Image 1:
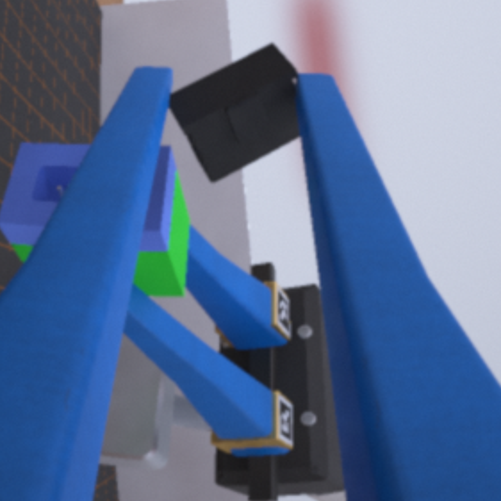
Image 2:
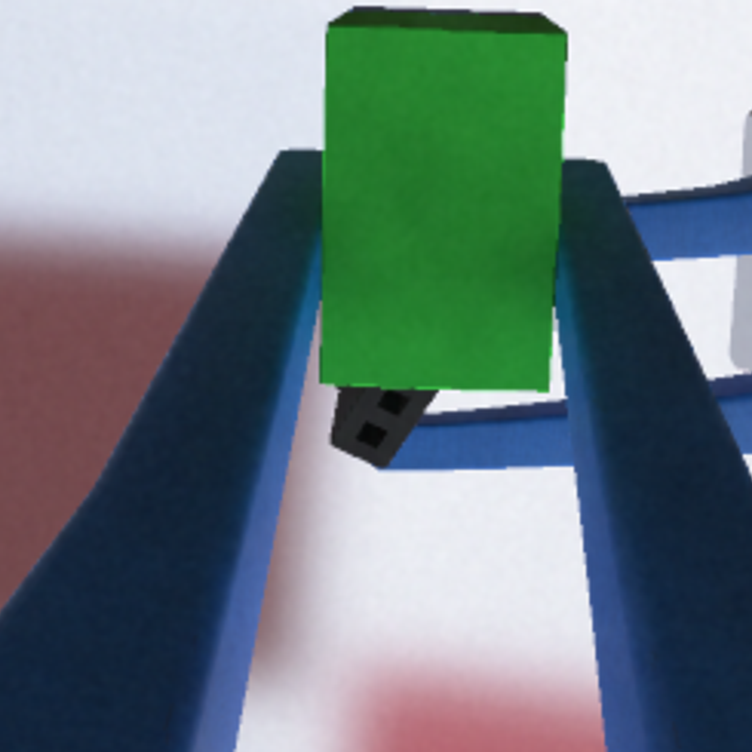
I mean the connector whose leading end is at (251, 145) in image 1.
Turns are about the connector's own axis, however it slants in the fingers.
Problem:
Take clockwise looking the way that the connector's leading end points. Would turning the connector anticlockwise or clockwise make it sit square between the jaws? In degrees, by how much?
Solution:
clockwise, 27.3°
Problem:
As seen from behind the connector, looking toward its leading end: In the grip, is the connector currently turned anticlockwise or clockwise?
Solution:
anticlockwise
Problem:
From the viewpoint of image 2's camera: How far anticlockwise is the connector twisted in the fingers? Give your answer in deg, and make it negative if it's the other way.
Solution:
-27.3
